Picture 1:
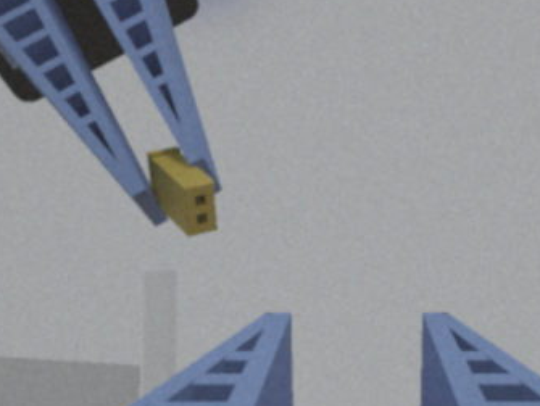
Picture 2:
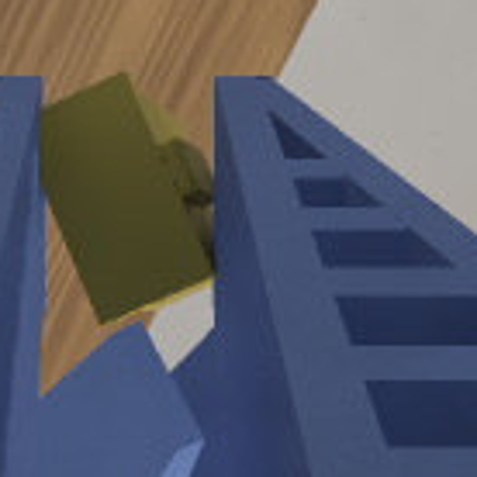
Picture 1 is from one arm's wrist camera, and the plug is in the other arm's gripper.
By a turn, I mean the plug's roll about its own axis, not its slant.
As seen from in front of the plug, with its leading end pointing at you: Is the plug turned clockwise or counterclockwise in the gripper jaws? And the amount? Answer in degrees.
Clockwise, 23.8°

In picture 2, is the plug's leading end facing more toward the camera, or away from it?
Away

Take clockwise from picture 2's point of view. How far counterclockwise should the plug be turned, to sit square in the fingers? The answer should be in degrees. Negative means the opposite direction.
-23.8

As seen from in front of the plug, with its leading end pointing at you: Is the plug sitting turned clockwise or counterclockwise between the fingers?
Clockwise

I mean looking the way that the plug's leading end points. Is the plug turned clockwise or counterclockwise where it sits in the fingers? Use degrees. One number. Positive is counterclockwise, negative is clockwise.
+23.8
